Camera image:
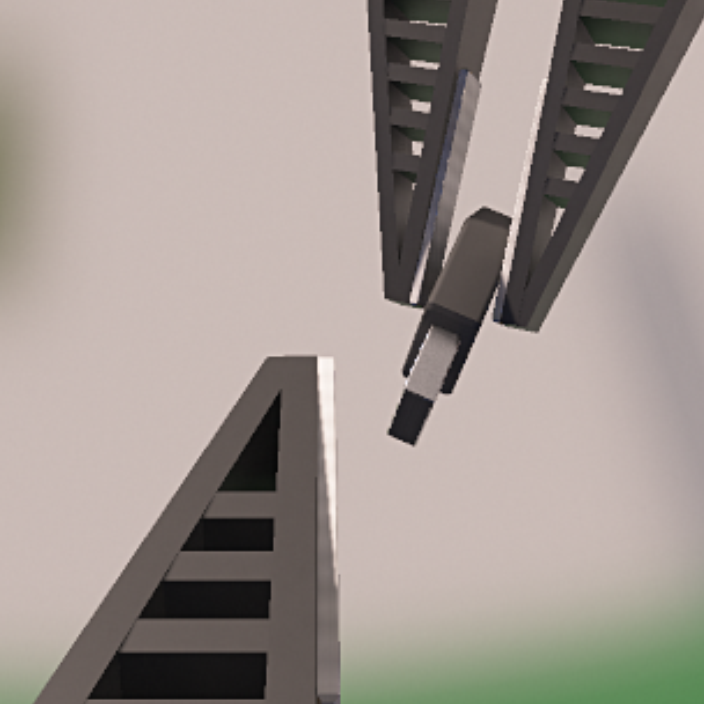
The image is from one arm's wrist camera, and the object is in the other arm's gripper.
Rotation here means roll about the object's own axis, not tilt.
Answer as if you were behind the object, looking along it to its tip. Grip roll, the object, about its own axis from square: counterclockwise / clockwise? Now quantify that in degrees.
Counterclockwise, 19°

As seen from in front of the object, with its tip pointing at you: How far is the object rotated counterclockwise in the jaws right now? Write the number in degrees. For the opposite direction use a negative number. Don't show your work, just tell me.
-19

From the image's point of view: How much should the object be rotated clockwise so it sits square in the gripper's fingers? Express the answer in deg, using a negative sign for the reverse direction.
-19

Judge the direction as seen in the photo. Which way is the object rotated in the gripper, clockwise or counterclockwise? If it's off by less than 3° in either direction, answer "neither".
Clockwise
